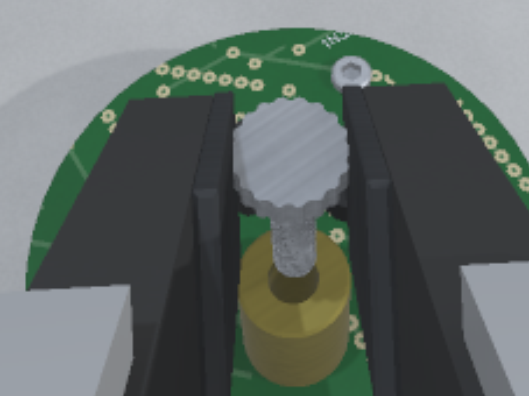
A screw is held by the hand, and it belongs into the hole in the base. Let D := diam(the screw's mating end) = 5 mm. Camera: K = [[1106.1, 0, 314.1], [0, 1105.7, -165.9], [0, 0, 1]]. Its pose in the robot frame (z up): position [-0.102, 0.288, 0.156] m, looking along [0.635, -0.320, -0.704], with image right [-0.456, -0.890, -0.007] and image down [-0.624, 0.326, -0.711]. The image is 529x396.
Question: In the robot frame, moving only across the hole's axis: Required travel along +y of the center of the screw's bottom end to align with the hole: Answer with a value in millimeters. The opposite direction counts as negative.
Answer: 1.0

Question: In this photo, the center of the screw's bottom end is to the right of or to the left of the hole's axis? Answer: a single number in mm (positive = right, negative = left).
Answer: 0.3

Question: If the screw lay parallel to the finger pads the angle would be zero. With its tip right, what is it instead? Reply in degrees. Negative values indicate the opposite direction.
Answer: 0

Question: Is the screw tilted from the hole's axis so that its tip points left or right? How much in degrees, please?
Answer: 0°

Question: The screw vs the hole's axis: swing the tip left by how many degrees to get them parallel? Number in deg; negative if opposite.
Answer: 0

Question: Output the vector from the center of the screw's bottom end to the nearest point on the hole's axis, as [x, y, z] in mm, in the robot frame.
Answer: [-1.5, 1.0, 0.0]

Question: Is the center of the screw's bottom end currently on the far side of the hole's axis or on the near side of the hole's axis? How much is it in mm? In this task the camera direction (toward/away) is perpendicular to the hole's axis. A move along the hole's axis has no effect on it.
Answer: 1.8 mm to the far side

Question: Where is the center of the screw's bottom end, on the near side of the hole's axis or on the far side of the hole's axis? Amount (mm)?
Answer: 1.8 mm to the far side

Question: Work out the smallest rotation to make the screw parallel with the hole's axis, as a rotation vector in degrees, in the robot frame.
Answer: [0, 0, 0]
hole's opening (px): (293, 278)
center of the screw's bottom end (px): (294, 257)
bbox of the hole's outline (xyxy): [267, 252, 319, 303]
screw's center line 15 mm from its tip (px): (291, 193)
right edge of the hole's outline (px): (319, 276)
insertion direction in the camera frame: [0.01, 0.71, 0.70]
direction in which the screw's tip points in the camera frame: [0.01, 0.71, 0.70]
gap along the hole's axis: 1.4 mm
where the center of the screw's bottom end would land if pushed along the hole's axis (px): (294, 262)
